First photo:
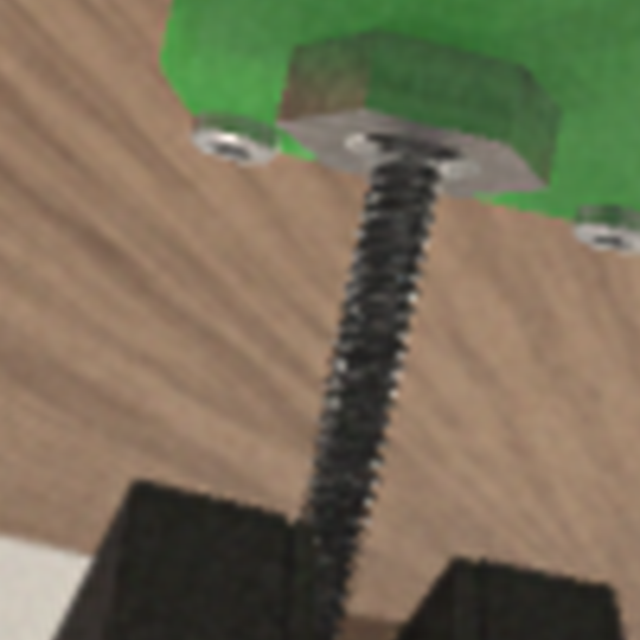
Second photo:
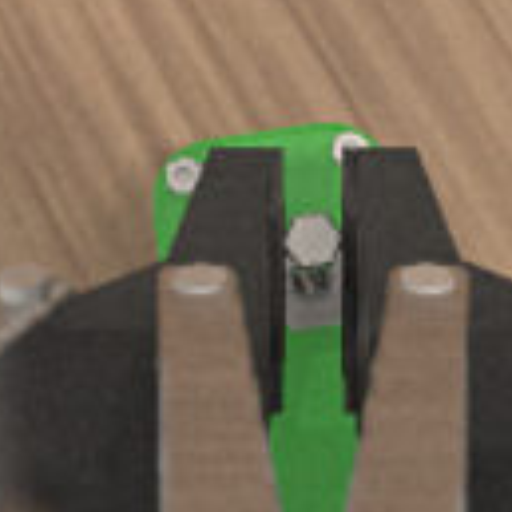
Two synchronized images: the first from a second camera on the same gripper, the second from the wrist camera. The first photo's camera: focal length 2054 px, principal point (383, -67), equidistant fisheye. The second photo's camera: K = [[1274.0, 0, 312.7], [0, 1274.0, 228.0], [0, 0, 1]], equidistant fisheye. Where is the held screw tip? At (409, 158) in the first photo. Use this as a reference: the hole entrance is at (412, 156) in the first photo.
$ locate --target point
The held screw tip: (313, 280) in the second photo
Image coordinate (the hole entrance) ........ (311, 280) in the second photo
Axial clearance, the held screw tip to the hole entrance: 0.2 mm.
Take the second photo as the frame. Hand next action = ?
It's lined up and straight, so push it straight in.

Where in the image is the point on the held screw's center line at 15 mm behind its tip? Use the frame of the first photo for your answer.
(350, 444)

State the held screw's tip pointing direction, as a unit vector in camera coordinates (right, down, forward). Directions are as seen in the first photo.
[0.20, -0.91, 0.36]

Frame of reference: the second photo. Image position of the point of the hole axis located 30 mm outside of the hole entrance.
(311, 243)

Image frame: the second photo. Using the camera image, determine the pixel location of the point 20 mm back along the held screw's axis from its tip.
(313, 257)

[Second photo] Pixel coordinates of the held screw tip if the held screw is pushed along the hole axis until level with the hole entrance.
(313, 280)

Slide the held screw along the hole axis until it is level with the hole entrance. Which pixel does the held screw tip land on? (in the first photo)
(410, 155)
